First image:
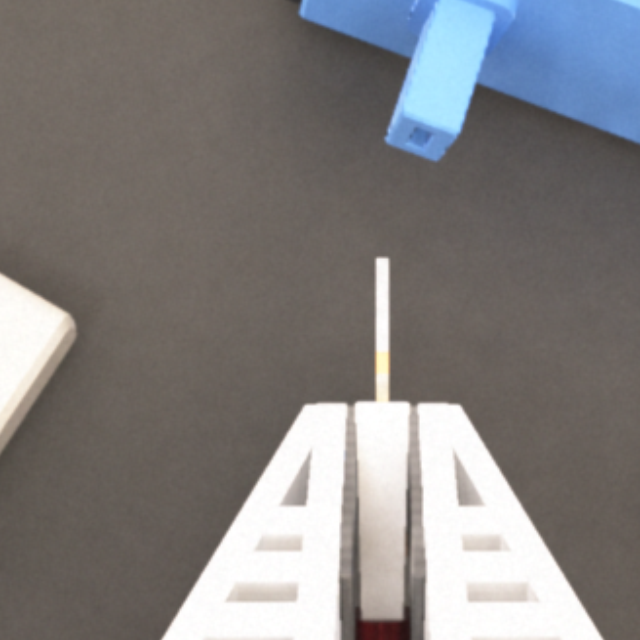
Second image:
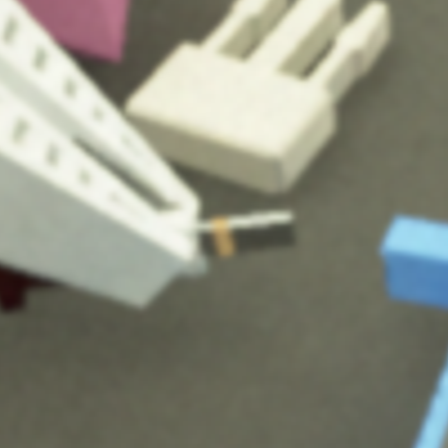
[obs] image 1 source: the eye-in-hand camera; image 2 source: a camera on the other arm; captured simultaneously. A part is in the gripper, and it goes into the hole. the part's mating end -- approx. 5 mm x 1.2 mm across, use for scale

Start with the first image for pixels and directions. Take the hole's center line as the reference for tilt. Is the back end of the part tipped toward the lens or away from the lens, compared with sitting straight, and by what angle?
Away from the lens, 7°

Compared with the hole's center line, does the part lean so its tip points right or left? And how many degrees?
Left, 18°

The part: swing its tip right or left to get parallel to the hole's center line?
Right

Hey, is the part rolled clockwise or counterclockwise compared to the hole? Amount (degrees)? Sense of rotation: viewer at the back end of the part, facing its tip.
Counterclockwise, 9°

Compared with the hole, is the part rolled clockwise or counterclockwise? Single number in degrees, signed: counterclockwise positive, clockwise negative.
+9

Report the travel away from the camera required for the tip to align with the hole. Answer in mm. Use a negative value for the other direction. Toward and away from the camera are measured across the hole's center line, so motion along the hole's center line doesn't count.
+2.0

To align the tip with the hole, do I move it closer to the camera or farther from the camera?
Farther
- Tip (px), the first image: (382, 261)
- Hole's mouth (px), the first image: (420, 139)
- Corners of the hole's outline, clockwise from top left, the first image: (417, 128), (433, 134), (422, 150), (407, 144)
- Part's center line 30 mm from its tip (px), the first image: (382, 566)
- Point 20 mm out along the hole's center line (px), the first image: (365, 308)
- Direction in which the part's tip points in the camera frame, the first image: [0.00, -0.97, 0.23]
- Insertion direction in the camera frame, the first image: [0.30, -0.89, 0.35]
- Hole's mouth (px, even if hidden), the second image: (391, 257)
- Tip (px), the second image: (293, 229)
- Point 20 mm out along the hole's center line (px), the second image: (263, 233)
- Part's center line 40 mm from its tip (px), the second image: (27, 262)
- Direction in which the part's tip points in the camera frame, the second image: [0.99, -0.12, 0.01]
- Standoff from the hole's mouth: 15.1 mm
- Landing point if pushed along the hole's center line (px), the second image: (390, 247)
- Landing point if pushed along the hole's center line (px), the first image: (423, 133)

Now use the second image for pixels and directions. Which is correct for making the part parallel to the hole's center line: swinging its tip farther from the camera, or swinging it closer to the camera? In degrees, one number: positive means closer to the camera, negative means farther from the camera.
+9

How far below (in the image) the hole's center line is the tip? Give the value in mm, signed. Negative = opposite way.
-1.4

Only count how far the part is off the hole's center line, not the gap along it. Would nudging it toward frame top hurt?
Yes

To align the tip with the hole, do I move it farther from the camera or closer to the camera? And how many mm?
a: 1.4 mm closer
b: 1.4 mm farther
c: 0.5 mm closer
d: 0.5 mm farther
b
